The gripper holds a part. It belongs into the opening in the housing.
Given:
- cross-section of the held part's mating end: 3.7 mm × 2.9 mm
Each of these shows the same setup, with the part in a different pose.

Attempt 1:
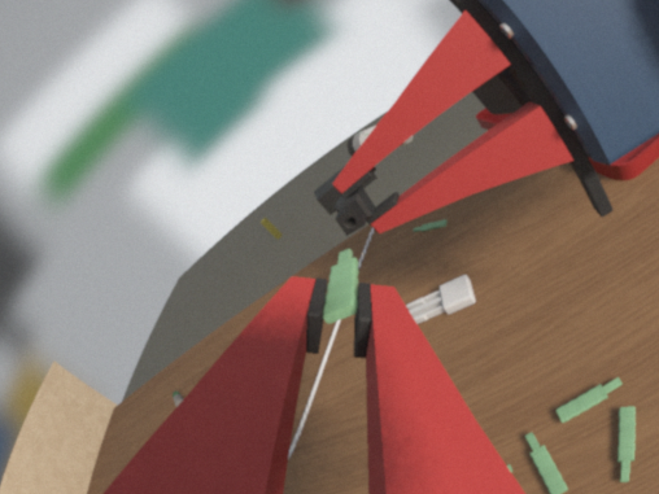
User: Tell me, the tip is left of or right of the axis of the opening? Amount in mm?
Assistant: Right, 2 mm
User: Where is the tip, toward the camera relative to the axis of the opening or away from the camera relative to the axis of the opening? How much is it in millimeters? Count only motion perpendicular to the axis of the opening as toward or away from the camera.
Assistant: 0 mm
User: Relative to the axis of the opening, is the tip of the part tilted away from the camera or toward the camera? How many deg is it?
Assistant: Away, 5°

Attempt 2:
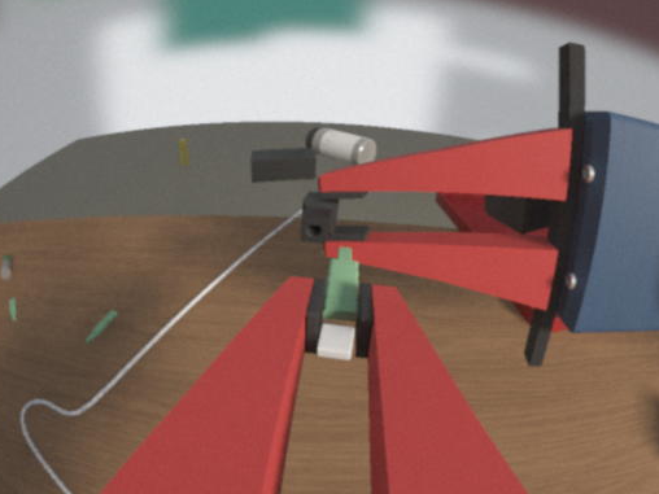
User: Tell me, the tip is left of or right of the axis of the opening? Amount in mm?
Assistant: Right, 10 mm
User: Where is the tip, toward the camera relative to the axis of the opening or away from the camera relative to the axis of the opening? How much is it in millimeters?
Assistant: Away, 4 mm
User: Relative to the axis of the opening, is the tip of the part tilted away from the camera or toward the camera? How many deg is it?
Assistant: Toward, 2°
